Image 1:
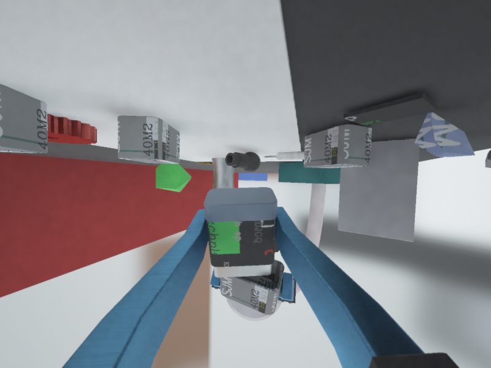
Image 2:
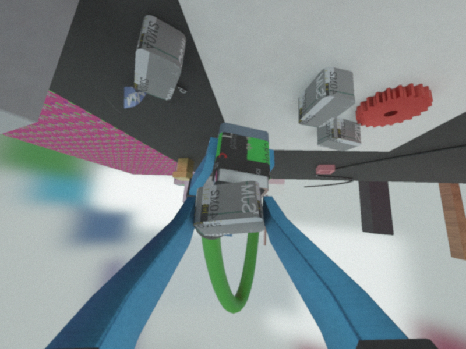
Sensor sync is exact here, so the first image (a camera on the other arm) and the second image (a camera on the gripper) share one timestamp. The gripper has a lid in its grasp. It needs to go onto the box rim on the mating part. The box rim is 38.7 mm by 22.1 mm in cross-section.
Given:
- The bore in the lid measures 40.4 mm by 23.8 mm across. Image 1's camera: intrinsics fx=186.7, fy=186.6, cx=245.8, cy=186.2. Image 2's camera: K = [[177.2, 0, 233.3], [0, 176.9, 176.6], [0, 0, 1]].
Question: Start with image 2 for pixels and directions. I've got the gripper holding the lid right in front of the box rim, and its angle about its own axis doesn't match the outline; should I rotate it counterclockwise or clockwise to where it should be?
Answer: Rotate it 24° clockwise.
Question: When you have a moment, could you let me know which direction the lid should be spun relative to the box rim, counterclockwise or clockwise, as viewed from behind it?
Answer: Clockwise
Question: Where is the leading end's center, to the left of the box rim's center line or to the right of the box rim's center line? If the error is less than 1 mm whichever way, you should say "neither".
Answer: Left
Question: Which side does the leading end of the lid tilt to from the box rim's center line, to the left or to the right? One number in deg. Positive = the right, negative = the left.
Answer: -5
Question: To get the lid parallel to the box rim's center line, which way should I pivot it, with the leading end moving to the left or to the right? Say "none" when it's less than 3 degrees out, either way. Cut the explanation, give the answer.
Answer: Right
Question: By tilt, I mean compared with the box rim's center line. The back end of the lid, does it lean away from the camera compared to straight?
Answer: No
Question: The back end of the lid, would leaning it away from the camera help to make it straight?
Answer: Yes
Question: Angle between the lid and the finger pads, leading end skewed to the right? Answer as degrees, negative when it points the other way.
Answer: 0
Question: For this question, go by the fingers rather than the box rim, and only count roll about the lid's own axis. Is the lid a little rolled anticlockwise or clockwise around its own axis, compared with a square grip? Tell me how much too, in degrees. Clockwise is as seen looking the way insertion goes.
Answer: 12 degrees anticlockwise
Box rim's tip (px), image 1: (242, 264)
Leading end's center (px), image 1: (252, 266)
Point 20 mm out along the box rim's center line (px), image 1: (243, 284)
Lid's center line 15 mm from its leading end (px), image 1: (251, 280)
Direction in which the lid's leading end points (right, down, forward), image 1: [0.05, -0.90, -0.44]
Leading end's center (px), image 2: (229, 193)
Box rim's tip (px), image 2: (239, 191)
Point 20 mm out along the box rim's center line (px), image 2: (238, 217)
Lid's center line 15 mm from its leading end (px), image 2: (230, 212)
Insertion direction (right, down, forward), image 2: [0.06, -0.86, 0.51]
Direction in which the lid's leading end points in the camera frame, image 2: [-0.02, -0.82, 0.58]
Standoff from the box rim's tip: 2.7 mm
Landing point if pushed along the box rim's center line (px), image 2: (230, 189)
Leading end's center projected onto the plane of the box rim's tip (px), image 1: (252, 263)
